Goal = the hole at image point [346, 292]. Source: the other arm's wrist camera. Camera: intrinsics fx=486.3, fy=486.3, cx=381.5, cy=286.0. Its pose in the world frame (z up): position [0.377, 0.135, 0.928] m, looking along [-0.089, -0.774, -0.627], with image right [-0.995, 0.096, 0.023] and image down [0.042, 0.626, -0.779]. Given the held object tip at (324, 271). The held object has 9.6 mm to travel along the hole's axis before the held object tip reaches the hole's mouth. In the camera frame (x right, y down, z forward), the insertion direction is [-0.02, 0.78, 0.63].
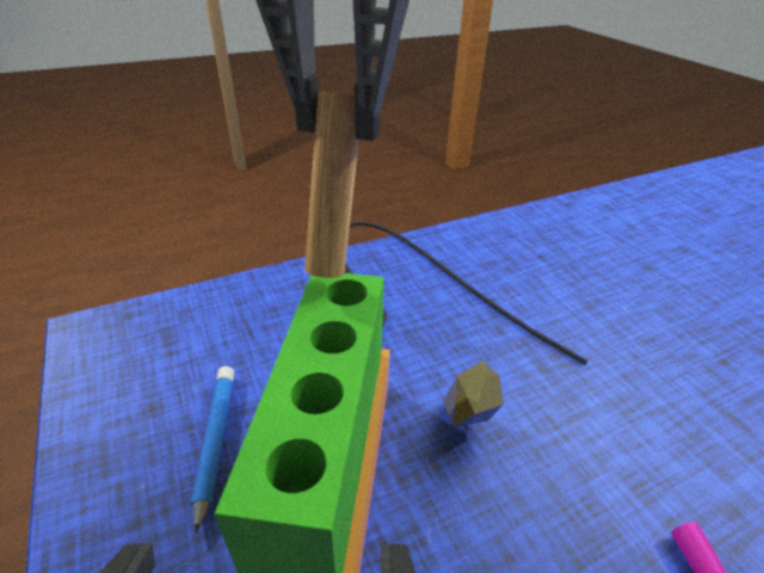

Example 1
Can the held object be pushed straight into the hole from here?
No. Tilt the held object's rear end 8 degrees left and 19 degrees closer to the camera, pivoting on its leading end. Shift the held object 10.0 mm right and 4.4 mm closer to the camera. Then slide it straight in.
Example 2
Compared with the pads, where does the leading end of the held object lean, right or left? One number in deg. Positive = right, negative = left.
0
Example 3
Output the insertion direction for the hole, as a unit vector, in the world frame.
[0.00, 0.00, -1.00]
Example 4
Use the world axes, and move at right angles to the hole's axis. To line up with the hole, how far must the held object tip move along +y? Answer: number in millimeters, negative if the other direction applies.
4.4
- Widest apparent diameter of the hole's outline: 42 px
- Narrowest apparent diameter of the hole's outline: 27 px
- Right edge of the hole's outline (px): (367, 291)
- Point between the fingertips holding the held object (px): (337, 132)
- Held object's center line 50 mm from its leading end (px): (334, 162)
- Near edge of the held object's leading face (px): (325, 278)
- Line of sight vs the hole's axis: 50 degrees
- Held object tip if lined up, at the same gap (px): (346, 276)
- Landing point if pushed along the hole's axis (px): (325, 287)
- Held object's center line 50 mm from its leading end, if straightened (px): (318, 173)
